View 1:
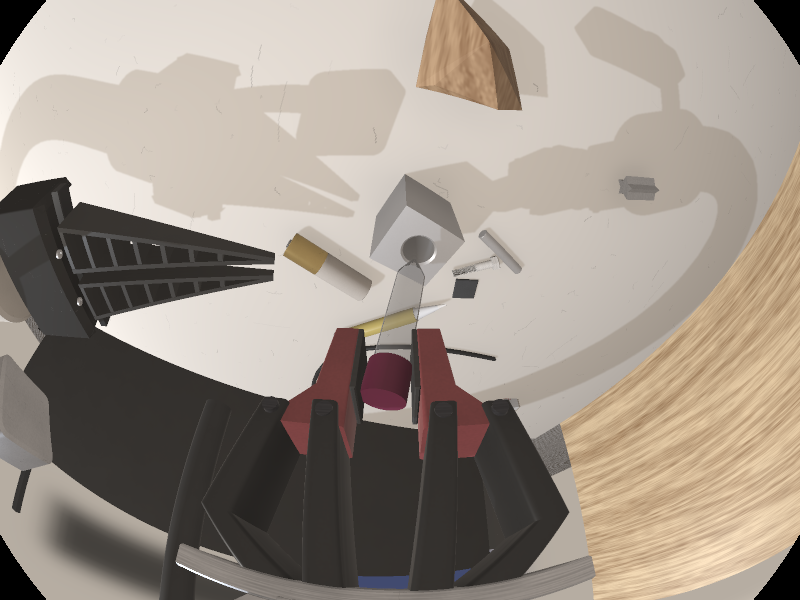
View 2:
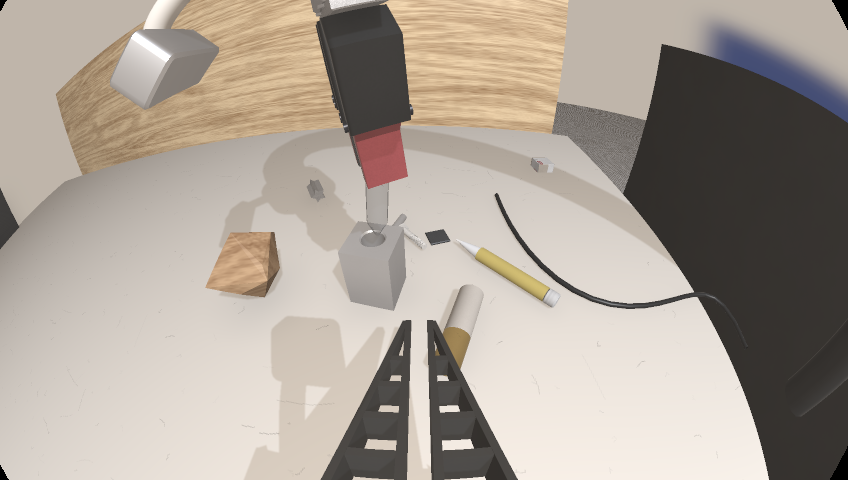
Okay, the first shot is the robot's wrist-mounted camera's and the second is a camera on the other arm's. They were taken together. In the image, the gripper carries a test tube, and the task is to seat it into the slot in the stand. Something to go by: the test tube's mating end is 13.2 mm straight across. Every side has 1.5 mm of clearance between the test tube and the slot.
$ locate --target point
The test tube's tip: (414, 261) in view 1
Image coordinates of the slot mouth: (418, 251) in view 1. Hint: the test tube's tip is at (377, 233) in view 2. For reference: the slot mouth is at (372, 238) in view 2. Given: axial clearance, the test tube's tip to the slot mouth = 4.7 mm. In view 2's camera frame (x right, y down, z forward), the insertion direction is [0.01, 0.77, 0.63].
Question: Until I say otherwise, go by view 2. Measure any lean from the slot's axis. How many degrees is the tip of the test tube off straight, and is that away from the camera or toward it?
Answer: 9°, away from the camera
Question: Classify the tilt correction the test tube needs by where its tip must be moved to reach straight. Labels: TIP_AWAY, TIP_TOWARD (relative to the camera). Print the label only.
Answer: TIP_TOWARD
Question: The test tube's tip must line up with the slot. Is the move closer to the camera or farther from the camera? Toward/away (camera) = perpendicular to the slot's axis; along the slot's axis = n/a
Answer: Farther
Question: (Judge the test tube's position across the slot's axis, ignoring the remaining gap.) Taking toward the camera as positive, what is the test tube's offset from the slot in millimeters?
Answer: 2 mm
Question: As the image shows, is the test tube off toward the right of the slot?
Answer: Yes
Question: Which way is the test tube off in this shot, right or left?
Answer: It's off to the right.
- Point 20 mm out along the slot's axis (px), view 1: (421, 275)
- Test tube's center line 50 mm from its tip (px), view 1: (395, 342)
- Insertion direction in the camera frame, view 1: [0.00, -0.67, 0.74]
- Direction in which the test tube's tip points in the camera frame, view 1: [0.17, -0.69, 0.70]
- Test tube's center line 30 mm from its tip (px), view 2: (377, 198)
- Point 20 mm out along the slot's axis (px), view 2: (369, 213)
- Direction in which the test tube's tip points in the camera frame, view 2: [-0.09, 0.67, 0.74]
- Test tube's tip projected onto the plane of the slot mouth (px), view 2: (378, 239)
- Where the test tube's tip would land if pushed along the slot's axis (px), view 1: (413, 256)
